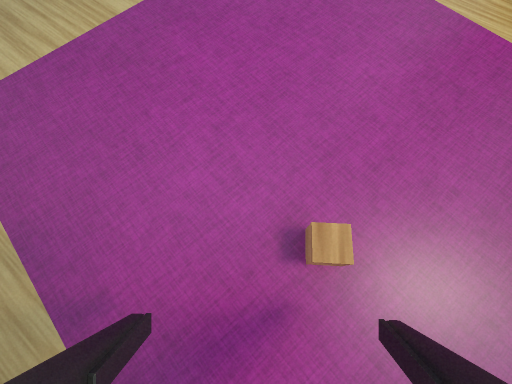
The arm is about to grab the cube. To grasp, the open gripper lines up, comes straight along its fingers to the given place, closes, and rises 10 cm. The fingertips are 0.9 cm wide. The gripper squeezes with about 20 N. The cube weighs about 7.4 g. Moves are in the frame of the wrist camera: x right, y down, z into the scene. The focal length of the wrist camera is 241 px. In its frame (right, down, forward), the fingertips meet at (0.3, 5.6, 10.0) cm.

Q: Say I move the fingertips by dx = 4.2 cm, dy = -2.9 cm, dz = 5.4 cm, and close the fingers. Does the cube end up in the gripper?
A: Yes.
